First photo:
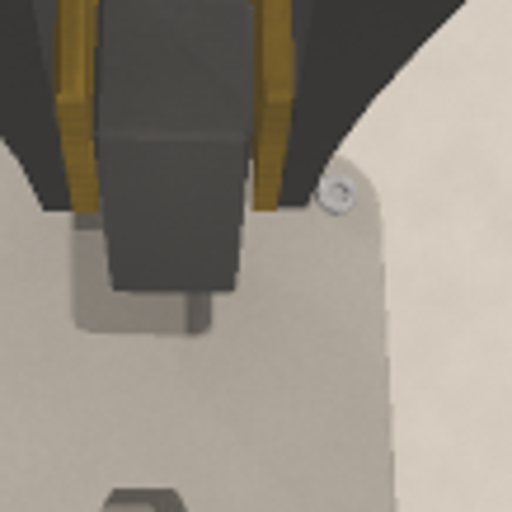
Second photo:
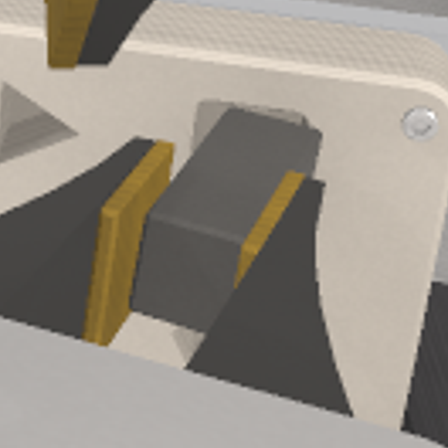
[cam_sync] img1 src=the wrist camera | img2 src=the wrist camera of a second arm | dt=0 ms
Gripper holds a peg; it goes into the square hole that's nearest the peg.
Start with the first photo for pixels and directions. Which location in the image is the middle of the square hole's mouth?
(143, 264)
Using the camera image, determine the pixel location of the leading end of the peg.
(175, 236)
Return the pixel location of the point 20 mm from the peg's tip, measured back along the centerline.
(174, 157)
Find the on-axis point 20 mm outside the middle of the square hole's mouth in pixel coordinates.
(184, 207)
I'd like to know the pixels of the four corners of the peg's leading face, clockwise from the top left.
(120, 182), (232, 185), (230, 290), (116, 288)
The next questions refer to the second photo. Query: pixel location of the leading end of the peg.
(266, 161)
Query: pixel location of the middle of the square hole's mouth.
(245, 158)
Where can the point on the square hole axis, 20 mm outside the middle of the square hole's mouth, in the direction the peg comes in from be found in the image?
(240, 231)
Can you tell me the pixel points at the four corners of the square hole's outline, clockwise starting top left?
(197, 101), (309, 116), (292, 214), (183, 198)
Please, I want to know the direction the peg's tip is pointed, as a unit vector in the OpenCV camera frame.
[0.39, -0.28, 0.88]
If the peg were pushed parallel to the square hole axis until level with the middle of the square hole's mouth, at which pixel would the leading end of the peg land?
(266, 147)
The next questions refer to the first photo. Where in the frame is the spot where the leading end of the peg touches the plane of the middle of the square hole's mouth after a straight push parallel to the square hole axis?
(167, 246)
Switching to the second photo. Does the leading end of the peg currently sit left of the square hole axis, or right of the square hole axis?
Right
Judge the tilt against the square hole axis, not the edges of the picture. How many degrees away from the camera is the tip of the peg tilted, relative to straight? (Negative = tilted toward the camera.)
6°
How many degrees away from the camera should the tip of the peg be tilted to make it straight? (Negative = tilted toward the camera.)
-6°
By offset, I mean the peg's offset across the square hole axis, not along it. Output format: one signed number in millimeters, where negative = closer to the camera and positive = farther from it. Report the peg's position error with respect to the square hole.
-1.8
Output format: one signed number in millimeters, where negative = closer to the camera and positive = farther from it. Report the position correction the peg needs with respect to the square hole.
1.8
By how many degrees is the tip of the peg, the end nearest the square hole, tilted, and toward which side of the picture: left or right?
11° to the right
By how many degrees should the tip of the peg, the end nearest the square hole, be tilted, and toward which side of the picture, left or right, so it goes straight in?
11° to the left
